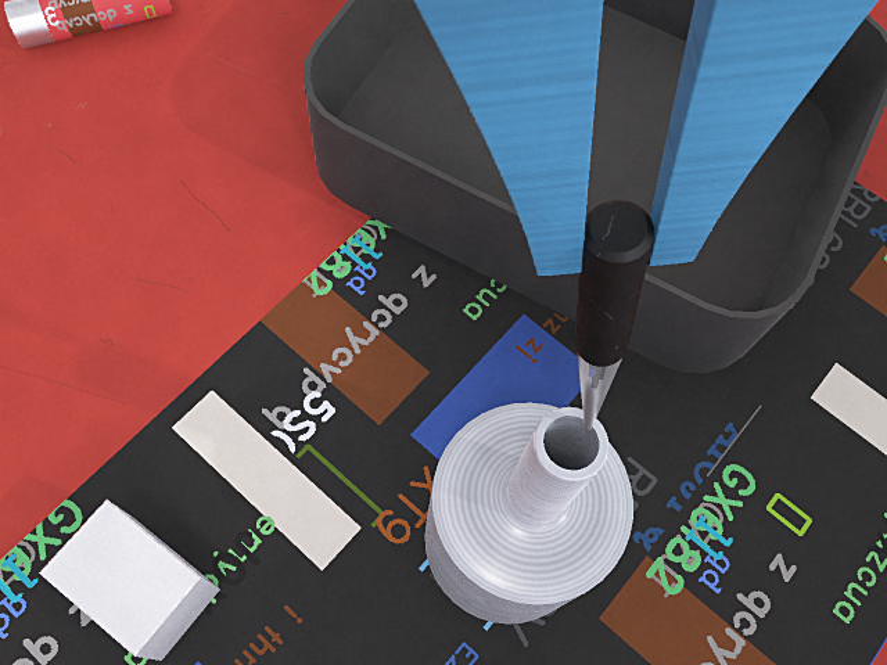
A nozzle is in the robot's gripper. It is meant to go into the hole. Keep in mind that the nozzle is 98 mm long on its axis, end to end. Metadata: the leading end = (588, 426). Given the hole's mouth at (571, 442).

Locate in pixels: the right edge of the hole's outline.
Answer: (599, 442)
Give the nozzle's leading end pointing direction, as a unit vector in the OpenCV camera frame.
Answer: [0.12, 0.37, 0.92]
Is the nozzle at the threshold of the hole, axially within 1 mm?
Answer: Yes
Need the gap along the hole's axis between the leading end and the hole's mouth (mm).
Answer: 0
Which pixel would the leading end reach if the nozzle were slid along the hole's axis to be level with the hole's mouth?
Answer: (588, 426)
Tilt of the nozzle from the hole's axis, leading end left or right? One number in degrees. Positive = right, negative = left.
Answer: 10
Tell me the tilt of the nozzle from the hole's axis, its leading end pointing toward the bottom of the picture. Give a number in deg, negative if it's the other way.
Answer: -1
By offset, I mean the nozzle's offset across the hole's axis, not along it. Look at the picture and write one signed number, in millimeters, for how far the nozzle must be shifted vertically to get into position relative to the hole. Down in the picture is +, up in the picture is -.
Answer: +4 mm
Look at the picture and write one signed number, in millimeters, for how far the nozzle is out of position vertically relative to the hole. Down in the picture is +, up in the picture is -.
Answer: -4 mm
